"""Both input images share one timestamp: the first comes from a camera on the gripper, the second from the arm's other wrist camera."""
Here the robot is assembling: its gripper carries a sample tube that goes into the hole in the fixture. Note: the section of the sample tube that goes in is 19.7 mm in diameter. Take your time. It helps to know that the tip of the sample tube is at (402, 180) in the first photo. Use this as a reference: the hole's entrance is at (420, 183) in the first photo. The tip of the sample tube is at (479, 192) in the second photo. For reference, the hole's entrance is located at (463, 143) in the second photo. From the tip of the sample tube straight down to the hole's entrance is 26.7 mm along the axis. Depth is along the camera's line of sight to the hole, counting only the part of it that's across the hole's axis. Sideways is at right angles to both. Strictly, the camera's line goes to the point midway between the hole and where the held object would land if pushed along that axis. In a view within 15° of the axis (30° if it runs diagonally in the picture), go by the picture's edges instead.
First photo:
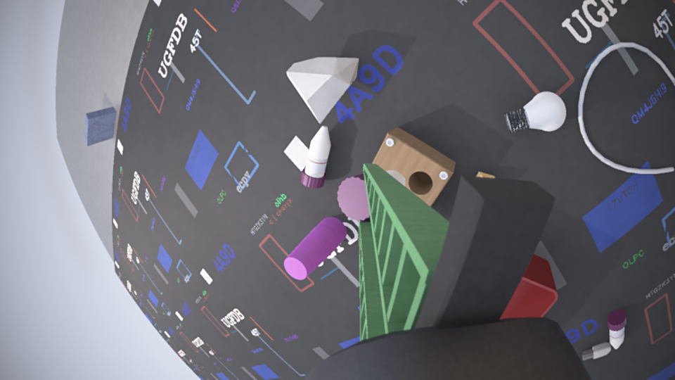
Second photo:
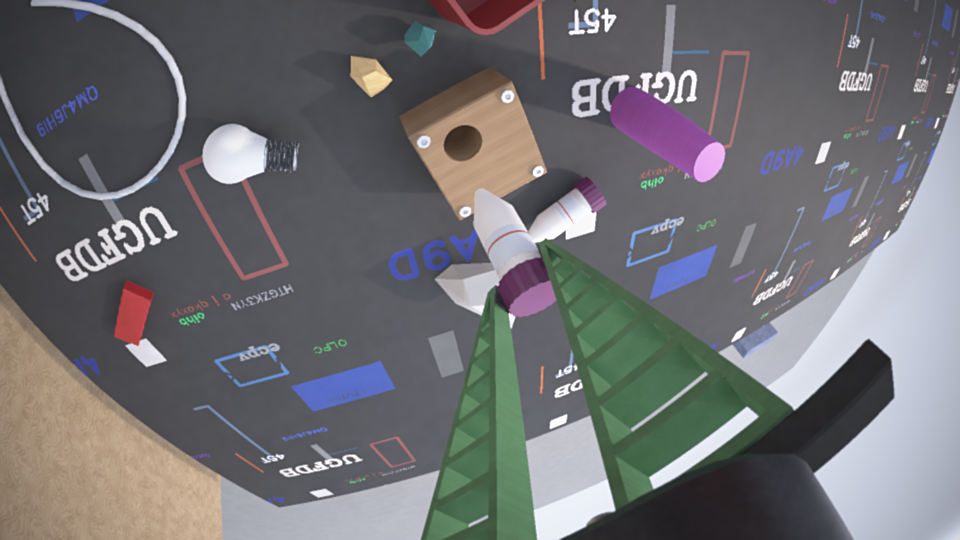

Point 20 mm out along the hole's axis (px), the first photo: (415, 192)
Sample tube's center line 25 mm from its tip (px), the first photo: (386, 186)
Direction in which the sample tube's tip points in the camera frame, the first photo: [0.61, -0.19, 0.77]
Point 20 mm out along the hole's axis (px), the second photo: (475, 160)
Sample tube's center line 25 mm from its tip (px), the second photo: (500, 230)
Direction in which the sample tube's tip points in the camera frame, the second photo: [-0.37, -0.77, 0.52]
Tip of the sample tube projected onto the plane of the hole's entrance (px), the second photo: (464, 167)
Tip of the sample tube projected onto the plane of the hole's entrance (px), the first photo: (410, 169)
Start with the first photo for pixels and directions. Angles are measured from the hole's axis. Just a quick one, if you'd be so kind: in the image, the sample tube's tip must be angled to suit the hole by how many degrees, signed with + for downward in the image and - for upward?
-7°
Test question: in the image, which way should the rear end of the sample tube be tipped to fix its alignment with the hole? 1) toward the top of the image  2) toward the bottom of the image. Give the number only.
2
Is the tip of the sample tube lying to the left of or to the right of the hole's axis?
Left
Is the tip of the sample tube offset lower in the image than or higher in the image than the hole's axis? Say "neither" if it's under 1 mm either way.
Higher
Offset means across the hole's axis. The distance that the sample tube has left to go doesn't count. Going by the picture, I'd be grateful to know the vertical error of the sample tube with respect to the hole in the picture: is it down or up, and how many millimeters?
Up, 10 mm
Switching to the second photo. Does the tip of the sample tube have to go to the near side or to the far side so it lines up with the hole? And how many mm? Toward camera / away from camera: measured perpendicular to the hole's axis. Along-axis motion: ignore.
12 mm to the near side
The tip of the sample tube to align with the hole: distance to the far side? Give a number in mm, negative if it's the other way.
-12
